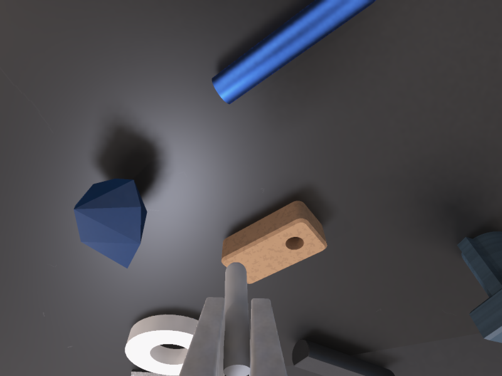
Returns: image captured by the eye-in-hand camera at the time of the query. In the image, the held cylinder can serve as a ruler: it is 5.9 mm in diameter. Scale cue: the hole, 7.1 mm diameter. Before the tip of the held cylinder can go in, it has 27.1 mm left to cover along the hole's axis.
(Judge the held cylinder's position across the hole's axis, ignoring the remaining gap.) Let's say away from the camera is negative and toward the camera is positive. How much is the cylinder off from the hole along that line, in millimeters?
+21.4 mm
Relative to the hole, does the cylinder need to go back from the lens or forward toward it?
Back from the lens, 21.4 mm.
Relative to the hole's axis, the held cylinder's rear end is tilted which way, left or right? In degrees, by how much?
Right, 2°
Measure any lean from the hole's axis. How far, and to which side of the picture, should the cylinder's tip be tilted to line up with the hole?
2° to the right
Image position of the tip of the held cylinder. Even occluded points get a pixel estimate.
(235, 264)
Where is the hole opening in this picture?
(294, 243)
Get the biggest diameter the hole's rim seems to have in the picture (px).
19 px
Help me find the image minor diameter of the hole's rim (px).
13 px
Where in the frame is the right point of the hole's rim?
(303, 242)
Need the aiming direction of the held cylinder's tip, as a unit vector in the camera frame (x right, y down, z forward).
[-0.05, -0.60, 0.80]
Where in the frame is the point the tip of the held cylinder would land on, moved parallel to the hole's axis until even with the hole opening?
(238, 203)
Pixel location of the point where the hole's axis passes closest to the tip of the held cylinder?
(304, 305)
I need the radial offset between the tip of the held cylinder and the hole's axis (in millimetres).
28.9 mm
